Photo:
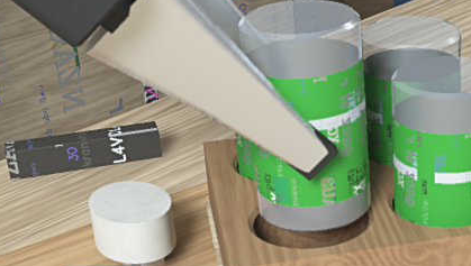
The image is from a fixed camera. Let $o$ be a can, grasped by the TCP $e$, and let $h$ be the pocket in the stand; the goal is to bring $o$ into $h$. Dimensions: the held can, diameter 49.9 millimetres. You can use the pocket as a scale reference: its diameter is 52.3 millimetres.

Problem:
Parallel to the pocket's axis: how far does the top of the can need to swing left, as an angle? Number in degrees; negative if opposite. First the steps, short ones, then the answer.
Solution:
Bottom at (315, 207)
50 mm back along its center line: (306, 105)
If it were straight, that would be at (309, 104)
The difference has a component of 2.5 px left
At about 2.34 px/mm, that's 2.5 / 2.34 = 1.1 mm
Its top leans asin(1.1 / 50) = 1° that way, so its bottom points right
So: -1
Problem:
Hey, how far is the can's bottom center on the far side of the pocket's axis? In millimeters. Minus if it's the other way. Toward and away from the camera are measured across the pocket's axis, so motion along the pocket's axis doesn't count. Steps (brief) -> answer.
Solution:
Bottom at (315, 207), pocket at (311, 217)
Gap along the axis ≈ 2.9 mm
Pushed straight in, it lands at (315, 212)
Its miss has a component of 4.3 px away from the camera
Scale that way ≈ 1.04 px/mm
Offset = 4.3 / 1.04 = 4.1 mm
So: 4.1
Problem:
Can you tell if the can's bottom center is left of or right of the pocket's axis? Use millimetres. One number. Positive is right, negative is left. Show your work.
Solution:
Bottom at (315, 207), pocket at (311, 217)
Gap along the axis ≈ 2.9 mm
Pushed straight in, it lands at (315, 212)
Its miss has a component of 4.9 px right
Scale that way ≈ 2.23 px/mm
Offset = 4.9 / 2.23 = 2.2 mm
So: 2.2
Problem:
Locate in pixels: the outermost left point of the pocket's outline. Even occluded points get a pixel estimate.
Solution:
(252, 221)
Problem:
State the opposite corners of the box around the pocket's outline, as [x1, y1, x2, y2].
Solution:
[252, 191, 369, 246]
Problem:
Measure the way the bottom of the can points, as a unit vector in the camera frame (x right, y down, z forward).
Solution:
[0.02, 0.89, 0.45]
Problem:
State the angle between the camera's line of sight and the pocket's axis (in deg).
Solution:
62°
